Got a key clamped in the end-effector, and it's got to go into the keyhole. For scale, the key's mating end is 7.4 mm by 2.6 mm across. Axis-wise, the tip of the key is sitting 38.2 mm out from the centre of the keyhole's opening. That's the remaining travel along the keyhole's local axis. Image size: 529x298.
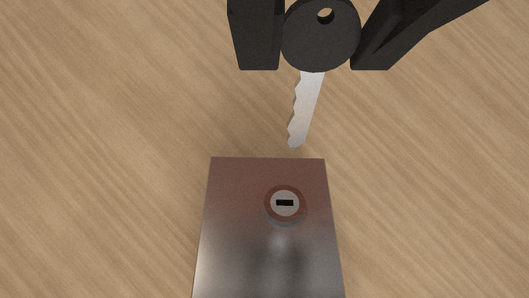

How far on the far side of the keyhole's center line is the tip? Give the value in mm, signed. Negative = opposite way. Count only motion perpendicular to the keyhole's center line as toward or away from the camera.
4
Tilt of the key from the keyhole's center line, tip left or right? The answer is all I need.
left
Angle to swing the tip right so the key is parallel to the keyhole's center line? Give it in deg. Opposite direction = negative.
3
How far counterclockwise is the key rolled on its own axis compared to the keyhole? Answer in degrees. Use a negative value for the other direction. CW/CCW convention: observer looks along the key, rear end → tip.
0
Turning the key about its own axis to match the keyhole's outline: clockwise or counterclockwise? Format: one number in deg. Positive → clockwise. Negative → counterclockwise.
0
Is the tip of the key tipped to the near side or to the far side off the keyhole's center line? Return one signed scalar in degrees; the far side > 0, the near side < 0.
-1
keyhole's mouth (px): (284, 202)
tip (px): (292, 144)
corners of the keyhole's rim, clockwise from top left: (276, 199), (293, 199), (293, 205), (276, 205)
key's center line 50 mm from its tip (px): (325, 10)
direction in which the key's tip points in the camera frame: [-0.08, 0.61, 0.79]
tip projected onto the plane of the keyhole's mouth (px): (284, 195)
